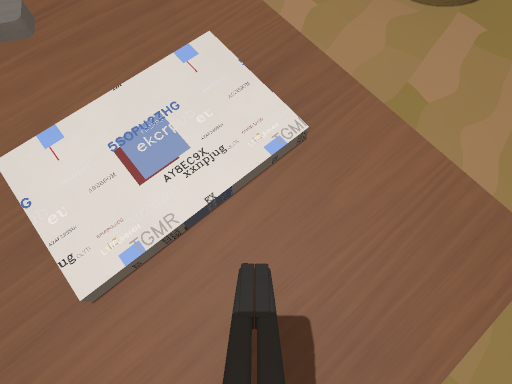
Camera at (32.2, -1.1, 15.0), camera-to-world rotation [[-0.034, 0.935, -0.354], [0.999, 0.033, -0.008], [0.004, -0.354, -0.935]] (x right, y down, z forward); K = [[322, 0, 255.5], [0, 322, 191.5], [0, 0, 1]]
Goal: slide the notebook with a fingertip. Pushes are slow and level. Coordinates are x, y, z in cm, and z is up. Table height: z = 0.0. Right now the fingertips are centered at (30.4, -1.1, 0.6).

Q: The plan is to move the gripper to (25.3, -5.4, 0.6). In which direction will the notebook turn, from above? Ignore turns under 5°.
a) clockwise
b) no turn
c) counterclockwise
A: b

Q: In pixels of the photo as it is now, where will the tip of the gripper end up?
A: (171, 162)

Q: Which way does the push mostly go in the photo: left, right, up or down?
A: up

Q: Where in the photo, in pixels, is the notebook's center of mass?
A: (158, 149)

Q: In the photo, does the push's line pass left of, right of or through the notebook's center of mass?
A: Through it

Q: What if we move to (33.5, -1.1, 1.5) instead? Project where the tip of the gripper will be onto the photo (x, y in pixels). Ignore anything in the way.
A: (251, 349)

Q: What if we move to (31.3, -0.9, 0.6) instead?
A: (259, 291)
